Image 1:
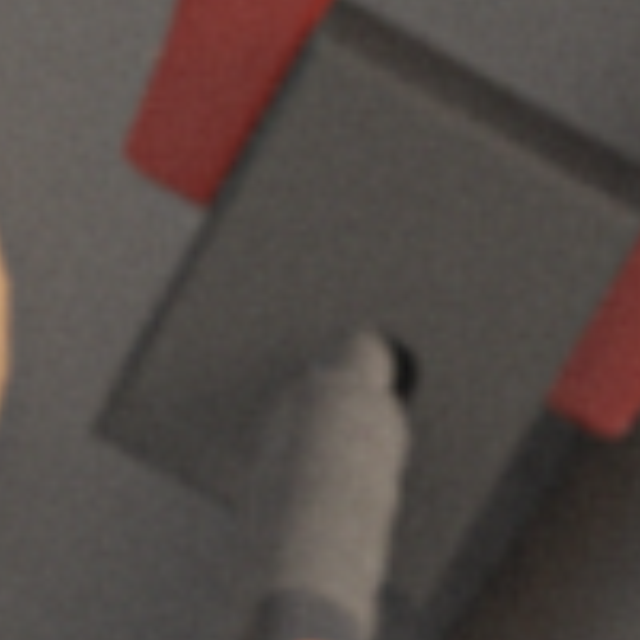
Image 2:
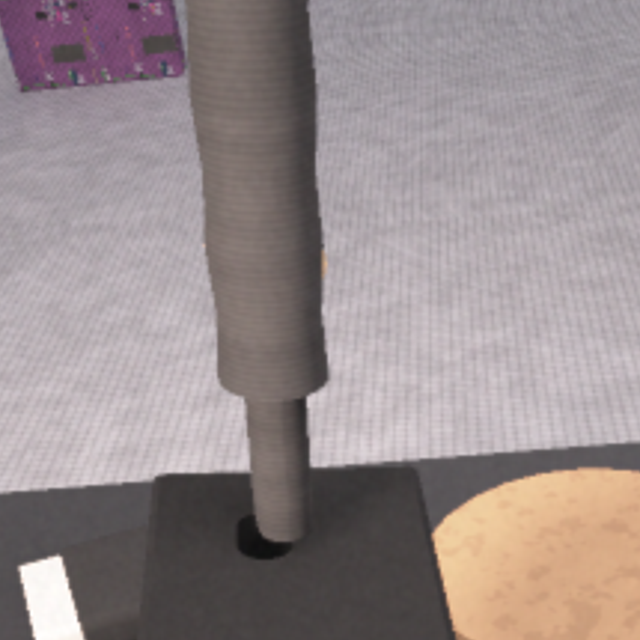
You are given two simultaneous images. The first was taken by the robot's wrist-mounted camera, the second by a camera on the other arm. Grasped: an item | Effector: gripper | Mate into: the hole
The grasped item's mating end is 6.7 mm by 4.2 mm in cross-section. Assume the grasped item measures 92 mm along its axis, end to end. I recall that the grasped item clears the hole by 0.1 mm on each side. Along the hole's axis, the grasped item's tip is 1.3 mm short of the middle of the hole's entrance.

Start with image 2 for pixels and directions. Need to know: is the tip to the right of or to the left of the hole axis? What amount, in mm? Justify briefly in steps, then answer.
Tip at [284, 521], hole at [264, 535]
Gap along the axis ≈ 1.3 mm
Pushed straight in, it lands at [284, 535]
Its miss has a component of 19.8 px to the right
Scale that way ≈ 13.05 px/mm
Offset = 19.8 / 13.05 = 1.5 mm
=> Right, 1.5 mm
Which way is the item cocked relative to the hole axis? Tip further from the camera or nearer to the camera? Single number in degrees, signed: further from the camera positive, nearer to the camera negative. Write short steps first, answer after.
Tip at [284, 521]
30 mm back along its center line: [253, 91]
If it were straight, that would be at [262, 95]
The difference has a component of 4.4 px further from the camera
At about 4.29 px/mm, that's 4.4 / 4.29 = 1.0 mm
Its back end leans asin(1.0 / 30) = 2° that way, so its tip points nearer to the camera
=> -2
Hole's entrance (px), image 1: [371, 390]
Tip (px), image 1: [348, 382]
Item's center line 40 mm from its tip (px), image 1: [292, 621]
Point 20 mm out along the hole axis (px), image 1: [349, 486]
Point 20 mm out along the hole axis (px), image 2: [248, 278]
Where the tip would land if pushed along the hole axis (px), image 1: [349, 376]
